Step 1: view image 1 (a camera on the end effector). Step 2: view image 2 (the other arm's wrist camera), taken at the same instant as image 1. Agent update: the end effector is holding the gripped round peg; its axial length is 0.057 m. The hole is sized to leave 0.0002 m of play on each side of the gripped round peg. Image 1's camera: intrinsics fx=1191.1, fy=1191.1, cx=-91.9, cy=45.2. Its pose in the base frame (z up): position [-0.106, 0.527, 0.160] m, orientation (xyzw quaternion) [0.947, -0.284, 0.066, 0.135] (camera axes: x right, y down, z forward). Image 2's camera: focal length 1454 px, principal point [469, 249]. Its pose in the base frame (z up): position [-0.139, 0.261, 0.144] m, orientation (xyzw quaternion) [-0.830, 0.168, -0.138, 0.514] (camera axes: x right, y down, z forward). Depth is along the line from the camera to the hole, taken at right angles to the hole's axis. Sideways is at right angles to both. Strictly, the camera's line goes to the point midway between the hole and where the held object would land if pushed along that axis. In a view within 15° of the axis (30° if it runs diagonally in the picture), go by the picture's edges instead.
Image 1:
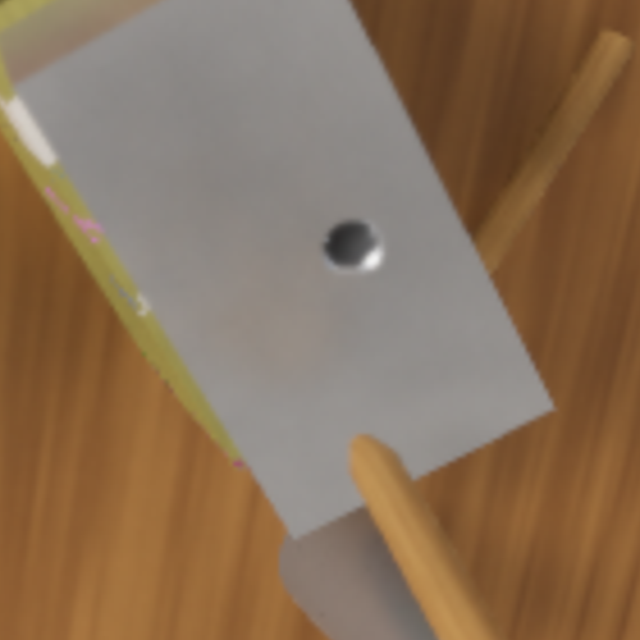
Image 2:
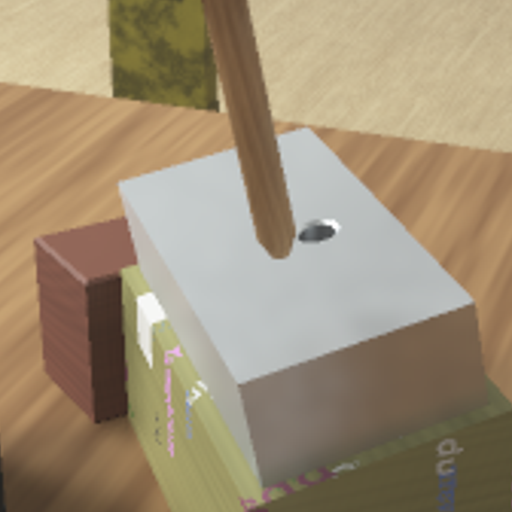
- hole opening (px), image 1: [352, 247]
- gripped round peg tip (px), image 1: [361, 443]
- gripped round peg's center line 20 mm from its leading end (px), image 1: [451, 602]
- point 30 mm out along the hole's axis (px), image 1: [493, 416]
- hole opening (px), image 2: [316, 230]
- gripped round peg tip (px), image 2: [280, 253]
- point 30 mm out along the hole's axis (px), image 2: [281, 44]
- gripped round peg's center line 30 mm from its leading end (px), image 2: [238, 61]
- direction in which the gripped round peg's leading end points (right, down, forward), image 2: [0.10, 0.79, 0.61]
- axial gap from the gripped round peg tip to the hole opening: 7.7 mm
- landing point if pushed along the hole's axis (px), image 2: [290, 301]
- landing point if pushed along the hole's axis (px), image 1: [334, 400]

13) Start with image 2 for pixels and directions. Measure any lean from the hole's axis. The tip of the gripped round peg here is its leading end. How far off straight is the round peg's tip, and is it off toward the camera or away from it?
8°, away from the camera

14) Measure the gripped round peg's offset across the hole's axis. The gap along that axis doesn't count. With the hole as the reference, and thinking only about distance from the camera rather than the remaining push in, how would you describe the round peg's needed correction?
Further from the camera
